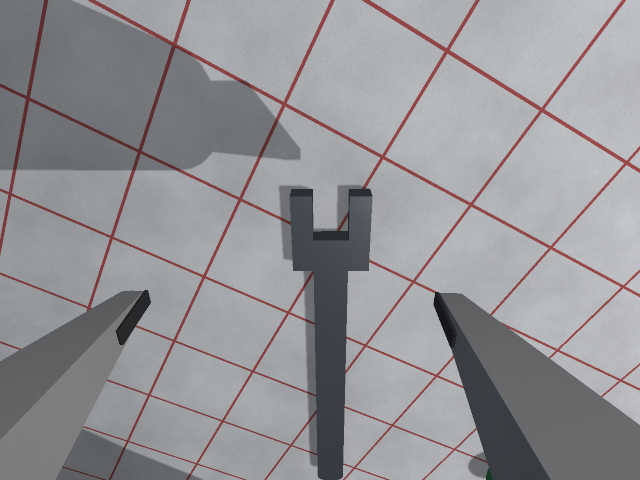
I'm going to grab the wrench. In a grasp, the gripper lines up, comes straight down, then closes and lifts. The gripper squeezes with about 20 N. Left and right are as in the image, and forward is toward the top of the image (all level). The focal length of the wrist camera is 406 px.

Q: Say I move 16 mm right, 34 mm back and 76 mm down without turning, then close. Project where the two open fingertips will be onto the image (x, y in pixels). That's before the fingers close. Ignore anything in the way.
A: (252, 266) and (421, 267)

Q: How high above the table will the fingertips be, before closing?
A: 15 mm

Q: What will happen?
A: The fingers miss it, and close on air.

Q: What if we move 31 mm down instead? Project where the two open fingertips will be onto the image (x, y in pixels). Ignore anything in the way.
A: (182, 247) and (413, 248)

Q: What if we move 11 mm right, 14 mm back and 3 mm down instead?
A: (194, 326) and (460, 329)
